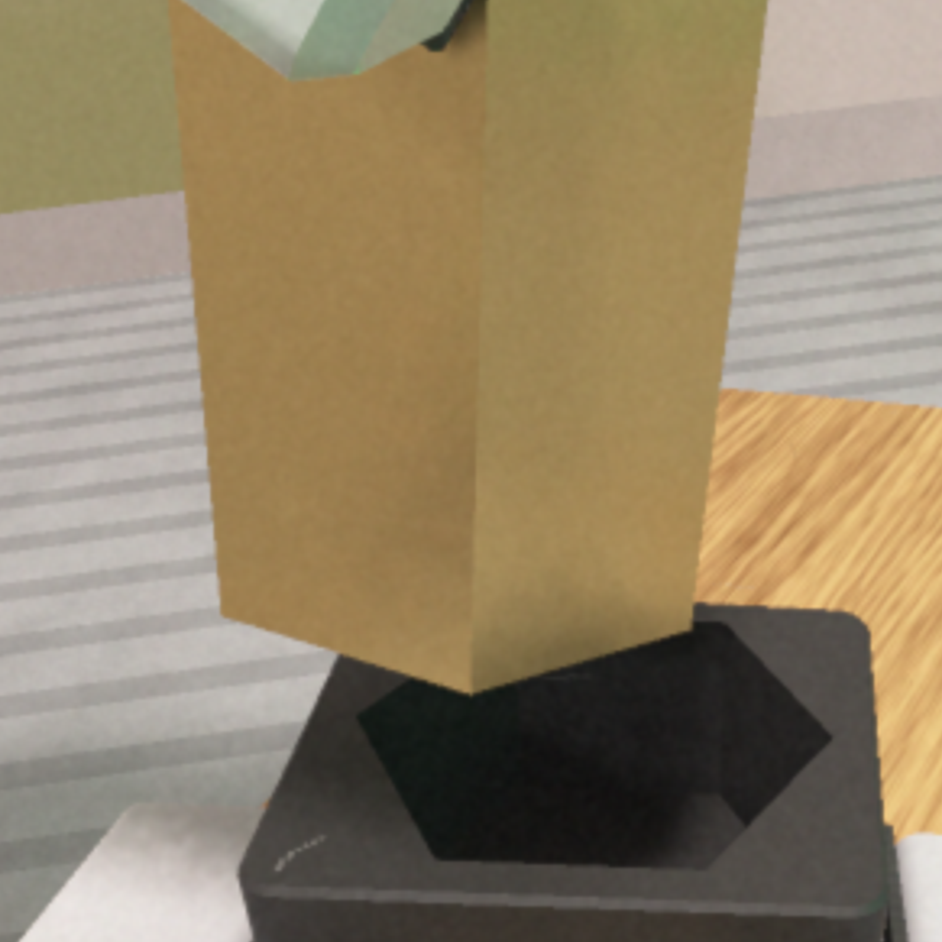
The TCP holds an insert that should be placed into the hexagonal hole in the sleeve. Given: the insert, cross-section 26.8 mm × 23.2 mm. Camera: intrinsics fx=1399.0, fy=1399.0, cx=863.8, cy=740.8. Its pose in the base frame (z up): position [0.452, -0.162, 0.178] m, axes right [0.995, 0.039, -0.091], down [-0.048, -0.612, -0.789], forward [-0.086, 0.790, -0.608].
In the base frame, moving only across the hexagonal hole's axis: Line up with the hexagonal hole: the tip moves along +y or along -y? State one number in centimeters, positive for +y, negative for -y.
-0.16
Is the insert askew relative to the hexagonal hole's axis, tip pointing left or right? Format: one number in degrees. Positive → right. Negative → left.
-6
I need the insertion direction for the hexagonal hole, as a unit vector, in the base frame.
[-0.18, -0.01, -0.98]
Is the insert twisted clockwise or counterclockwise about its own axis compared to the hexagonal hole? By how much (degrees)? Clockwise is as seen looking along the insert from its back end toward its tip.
clockwise, 18°
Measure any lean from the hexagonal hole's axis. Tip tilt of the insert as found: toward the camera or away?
As found, the tip is tilted 2° toward the camera.
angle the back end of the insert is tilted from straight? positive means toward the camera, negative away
-2°
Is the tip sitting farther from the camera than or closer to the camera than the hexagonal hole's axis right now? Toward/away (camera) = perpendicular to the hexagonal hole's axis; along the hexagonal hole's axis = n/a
farther
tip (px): (464, 562)
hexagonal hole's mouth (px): (597, 726)
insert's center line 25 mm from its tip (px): (474, 72)
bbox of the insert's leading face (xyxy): [224, 466, 686, 685]
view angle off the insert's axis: 62°
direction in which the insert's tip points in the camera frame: [-0.17, 0.82, 0.54]
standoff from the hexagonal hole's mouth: 0.93 cm
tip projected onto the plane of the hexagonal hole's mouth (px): (477, 699)
